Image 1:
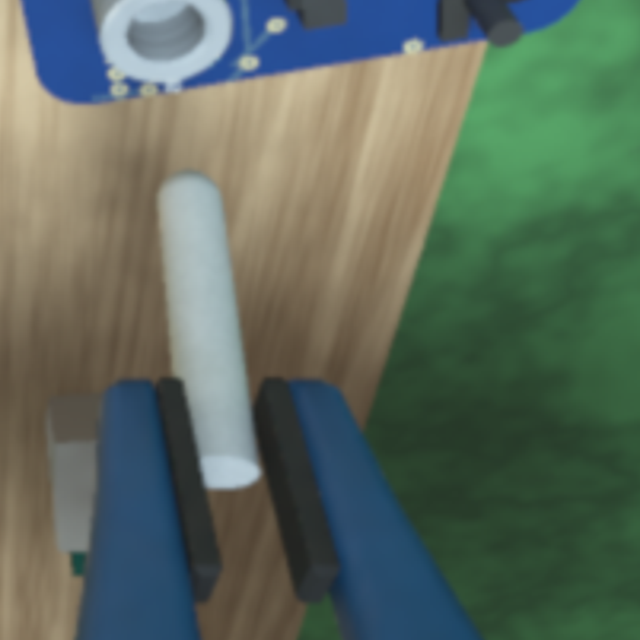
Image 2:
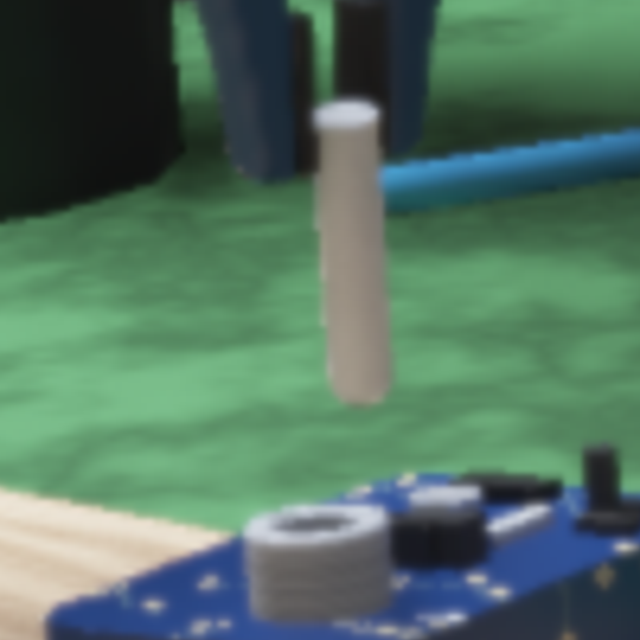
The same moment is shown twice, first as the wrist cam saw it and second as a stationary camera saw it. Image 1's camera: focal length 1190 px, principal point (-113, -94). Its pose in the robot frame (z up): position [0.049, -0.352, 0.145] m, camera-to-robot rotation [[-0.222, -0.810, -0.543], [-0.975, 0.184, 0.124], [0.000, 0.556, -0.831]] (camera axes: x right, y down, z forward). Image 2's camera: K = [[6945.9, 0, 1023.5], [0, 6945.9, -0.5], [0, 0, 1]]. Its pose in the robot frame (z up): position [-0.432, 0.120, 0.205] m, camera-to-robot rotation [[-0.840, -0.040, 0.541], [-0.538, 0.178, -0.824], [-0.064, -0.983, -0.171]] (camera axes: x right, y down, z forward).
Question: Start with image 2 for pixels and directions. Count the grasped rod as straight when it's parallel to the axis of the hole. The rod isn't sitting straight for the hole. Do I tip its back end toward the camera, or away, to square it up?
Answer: Away
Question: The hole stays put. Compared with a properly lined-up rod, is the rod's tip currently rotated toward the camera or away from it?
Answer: The tip is rotated 10° away from the camera.
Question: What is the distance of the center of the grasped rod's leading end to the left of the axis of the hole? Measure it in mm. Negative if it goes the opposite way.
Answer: -5.1
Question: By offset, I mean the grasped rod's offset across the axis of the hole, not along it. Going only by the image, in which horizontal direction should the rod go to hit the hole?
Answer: Leftward
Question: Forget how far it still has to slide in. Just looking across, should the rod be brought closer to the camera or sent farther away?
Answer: farther away
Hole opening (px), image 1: (167, 35)
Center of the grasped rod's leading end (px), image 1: (186, 175)
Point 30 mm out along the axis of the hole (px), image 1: (240, 277)
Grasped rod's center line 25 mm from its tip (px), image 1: (215, 433)
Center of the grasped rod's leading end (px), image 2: (362, 403)
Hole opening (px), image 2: (316, 521)
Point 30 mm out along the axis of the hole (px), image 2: (289, 201)
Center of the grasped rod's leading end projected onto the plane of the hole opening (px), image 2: (373, 530)
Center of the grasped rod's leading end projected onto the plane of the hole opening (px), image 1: (162, 91)
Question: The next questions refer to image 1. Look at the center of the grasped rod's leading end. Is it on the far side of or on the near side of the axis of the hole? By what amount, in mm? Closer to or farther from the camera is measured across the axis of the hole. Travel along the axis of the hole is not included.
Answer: Far side, 7.4 mm
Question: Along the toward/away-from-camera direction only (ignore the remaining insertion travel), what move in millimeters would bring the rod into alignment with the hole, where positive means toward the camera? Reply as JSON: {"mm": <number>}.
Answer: {"mm": 7.4}
